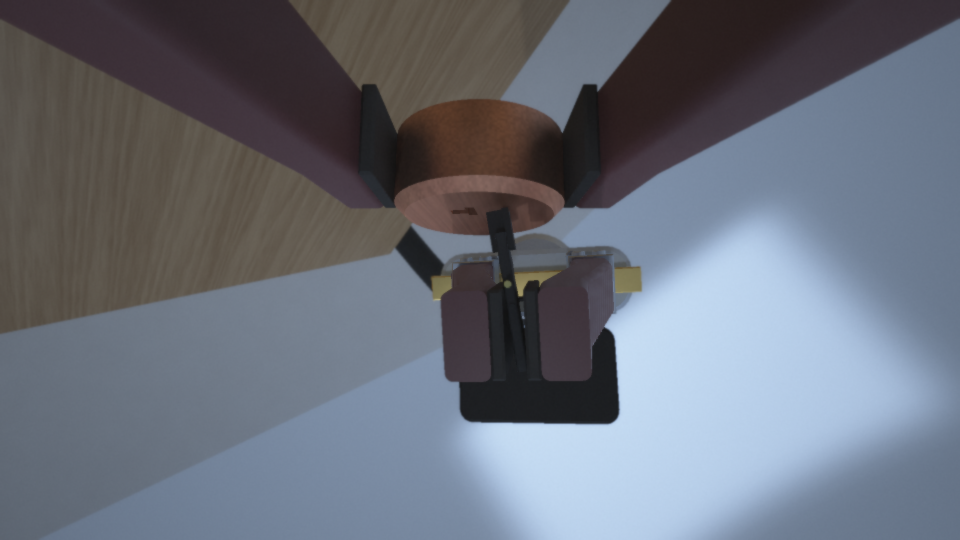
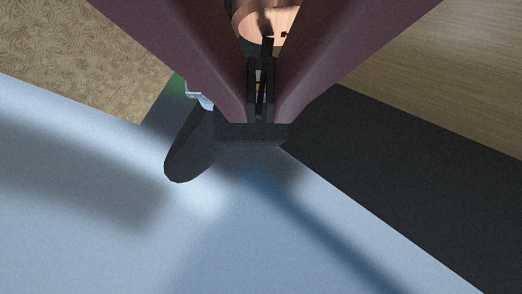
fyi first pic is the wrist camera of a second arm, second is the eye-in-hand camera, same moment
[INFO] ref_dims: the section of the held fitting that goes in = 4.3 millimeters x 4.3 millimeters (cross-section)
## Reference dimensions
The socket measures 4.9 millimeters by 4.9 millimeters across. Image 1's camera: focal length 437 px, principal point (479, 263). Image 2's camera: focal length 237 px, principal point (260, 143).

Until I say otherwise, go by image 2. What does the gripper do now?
Tilt the held fitting's rear end 8.0 degrees right and 7.7 degrees away from the camera, pivoting on its tip. Shift the held fitting 7.0 mm right and 1.0 mm towards the camera. Then slide it straight in.
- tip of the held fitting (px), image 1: (497, 211)
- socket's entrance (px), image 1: (463, 211)
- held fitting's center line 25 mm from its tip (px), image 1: (519, 342)
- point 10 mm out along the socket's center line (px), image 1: (462, 261)
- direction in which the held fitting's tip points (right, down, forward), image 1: [-0.16, -0.98, 0.09]
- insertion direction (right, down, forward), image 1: [0.01, -0.98, 0.18]
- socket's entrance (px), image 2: (287, 34)
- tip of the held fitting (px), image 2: (268, 38)
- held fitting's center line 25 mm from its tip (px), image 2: (259, 104)
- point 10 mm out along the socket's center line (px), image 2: (288, 62)
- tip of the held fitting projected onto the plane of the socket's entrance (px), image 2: (268, 36)
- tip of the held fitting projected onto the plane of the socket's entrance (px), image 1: (497, 207)
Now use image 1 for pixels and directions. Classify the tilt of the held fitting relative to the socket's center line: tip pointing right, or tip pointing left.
left
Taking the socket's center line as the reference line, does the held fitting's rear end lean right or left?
right
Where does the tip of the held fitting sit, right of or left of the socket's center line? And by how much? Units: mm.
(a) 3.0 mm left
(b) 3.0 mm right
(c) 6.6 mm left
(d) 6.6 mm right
d
